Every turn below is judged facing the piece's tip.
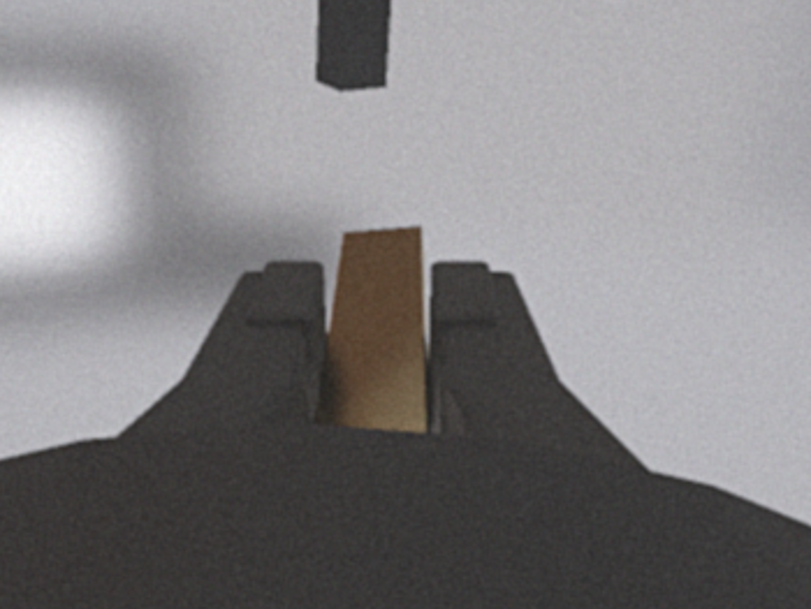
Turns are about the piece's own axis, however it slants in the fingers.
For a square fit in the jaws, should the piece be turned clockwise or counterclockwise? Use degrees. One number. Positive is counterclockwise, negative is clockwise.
5
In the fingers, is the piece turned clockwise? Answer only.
Yes
